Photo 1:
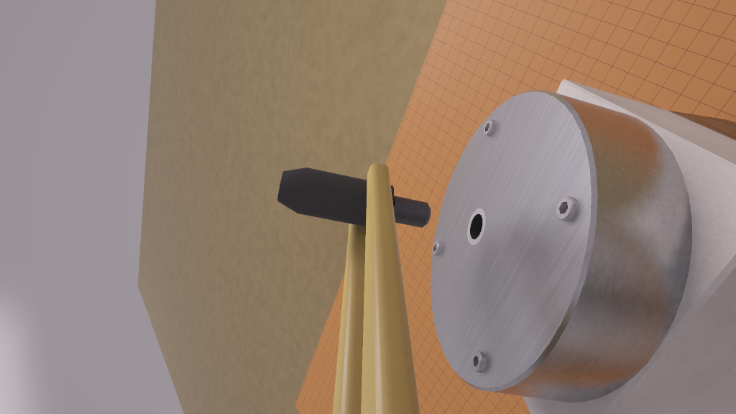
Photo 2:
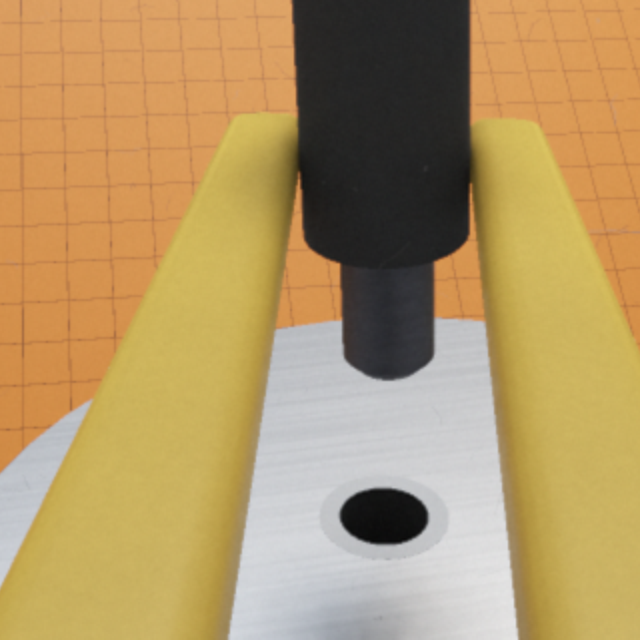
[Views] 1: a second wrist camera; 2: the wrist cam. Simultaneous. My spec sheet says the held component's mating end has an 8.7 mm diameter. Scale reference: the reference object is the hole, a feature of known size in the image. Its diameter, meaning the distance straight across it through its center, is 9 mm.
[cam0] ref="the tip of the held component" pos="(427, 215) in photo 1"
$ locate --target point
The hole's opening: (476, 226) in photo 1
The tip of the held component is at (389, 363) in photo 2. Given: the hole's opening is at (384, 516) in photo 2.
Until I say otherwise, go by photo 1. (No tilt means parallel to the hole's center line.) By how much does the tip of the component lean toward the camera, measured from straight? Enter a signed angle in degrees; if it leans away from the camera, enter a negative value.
3°
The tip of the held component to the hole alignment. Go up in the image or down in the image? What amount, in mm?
down, 0.1 mm
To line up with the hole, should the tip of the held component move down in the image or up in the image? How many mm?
down, 0.1 mm
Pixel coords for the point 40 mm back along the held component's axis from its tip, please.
(309, 191)
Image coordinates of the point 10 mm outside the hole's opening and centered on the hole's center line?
(449, 220)
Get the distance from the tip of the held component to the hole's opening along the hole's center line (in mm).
18.0 mm
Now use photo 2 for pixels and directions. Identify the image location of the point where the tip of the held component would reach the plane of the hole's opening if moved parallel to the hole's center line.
(385, 516)
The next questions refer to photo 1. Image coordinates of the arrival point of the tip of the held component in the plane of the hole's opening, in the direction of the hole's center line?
(476, 226)
